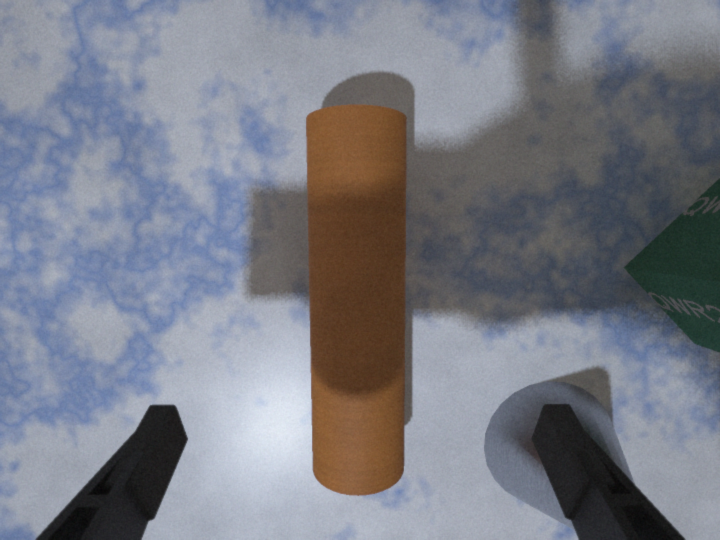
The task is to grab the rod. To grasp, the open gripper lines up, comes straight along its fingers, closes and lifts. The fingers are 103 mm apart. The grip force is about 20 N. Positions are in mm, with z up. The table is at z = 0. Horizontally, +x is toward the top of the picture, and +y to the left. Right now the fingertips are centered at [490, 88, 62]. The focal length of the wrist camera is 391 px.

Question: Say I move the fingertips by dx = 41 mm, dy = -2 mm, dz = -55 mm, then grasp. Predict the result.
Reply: It's held firmly, and lifts cleanly.

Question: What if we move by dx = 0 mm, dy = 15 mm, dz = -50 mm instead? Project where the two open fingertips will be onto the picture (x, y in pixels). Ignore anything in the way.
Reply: [201, 363] and [447, 362]

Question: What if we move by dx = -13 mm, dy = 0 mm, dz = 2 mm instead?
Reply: [181, 467] and [537, 467]

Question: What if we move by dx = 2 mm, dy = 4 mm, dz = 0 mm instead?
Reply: [169, 414] and [522, 413]

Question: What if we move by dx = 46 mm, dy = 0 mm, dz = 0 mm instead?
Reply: [175, 266] and [544, 265]
